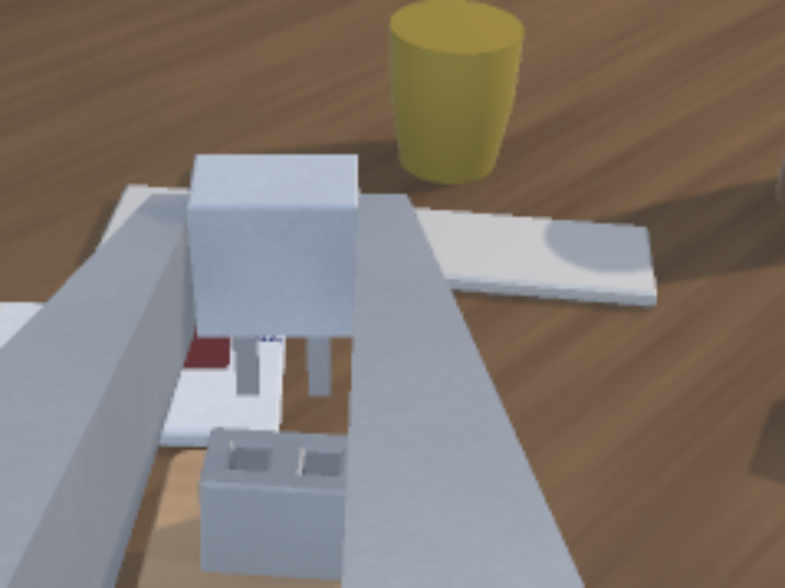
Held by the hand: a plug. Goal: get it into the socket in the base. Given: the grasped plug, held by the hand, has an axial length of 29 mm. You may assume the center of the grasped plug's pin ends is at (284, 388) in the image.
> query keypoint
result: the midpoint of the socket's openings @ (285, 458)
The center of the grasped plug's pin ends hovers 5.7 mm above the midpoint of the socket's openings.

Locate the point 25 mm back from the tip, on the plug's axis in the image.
(276, 212)
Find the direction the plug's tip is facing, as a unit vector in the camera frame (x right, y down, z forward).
[0.00, 0.82, 0.57]
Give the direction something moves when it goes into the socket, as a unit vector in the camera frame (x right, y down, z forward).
[-0.04, 0.89, 0.46]
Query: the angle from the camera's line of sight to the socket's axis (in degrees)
50.1°
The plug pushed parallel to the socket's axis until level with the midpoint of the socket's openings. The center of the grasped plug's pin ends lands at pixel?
(283, 428)
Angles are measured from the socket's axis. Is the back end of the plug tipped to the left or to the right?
left
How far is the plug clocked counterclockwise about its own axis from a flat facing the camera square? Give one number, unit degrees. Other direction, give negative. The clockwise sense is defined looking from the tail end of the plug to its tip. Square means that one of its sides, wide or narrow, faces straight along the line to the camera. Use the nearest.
-4.7
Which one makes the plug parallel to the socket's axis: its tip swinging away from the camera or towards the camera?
towards
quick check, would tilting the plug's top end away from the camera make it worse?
no
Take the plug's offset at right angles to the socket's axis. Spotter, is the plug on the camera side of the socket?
No
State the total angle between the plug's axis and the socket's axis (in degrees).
7.7°
